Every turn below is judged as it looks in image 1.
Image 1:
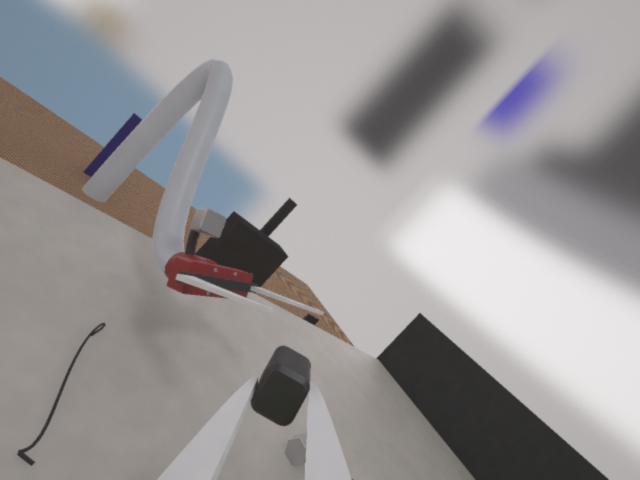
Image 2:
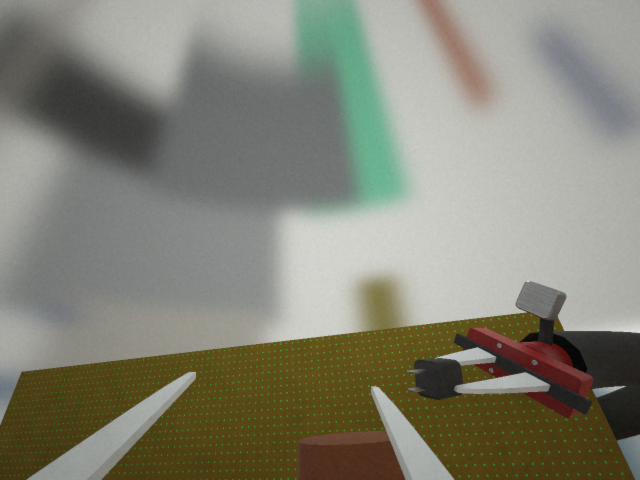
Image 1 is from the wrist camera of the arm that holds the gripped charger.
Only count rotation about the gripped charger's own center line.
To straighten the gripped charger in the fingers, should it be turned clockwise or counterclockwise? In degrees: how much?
25° counterclockwise

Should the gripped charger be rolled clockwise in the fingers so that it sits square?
No

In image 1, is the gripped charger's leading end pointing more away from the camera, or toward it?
Away
